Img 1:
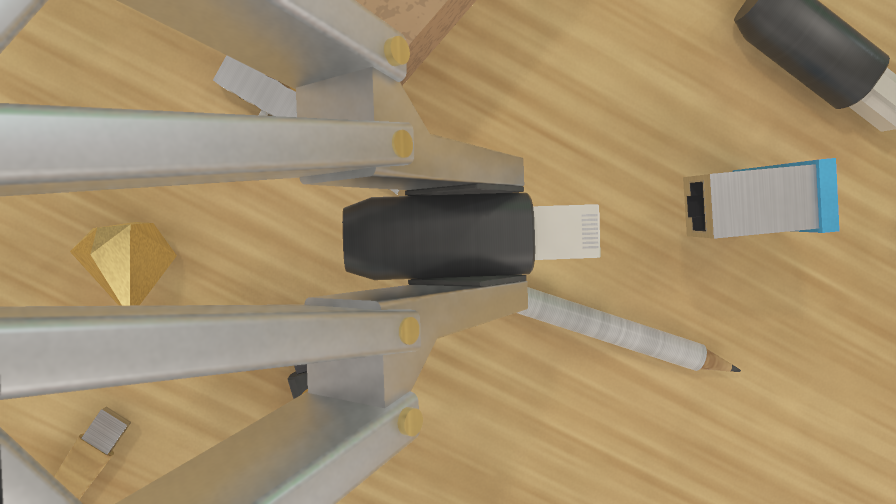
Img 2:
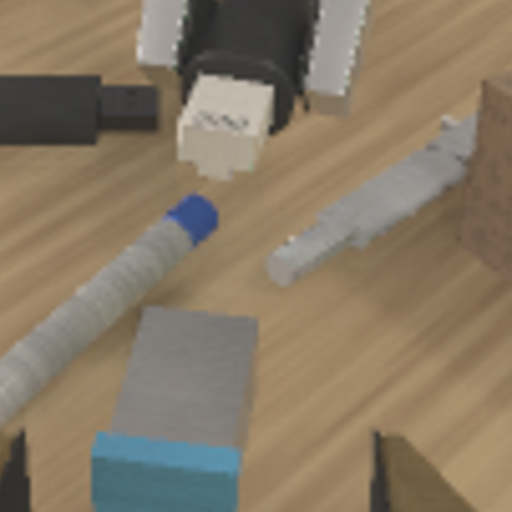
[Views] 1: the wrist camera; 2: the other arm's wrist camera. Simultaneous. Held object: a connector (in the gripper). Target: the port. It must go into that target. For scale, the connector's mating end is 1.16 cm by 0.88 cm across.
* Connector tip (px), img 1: [595, 231]
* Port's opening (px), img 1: [697, 206]
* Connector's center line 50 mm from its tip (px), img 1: [370, 238]
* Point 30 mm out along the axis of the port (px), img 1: [578, 217]
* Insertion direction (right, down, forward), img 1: [0.99, -0.10, 0.06]
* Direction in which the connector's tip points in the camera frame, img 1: [1.00, -0.04, 0.06]
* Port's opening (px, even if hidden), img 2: [201, 352]
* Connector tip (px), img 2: [215, 148]
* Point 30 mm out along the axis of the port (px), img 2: [232, 224]
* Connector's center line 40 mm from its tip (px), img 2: [265, 23]
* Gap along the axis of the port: 29.9 mm
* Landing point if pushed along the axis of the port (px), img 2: [181, 272]
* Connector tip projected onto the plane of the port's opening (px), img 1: [726, 218]
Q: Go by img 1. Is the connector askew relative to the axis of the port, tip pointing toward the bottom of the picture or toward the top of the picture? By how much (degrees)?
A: Down, 3°
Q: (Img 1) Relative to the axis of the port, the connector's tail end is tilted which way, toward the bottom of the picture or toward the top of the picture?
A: Up
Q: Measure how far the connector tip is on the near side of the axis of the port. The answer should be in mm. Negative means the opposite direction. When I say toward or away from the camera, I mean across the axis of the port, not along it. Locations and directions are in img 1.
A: +13.4
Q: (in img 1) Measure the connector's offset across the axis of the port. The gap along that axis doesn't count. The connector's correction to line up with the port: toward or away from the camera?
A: Away
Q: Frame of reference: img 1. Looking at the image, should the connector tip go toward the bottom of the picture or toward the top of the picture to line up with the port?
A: Up
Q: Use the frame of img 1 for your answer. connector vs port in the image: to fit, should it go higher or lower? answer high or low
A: high
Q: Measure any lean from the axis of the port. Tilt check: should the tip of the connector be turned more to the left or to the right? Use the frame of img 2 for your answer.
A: right
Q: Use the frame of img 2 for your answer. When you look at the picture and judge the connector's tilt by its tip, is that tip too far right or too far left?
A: The tip is too far left.
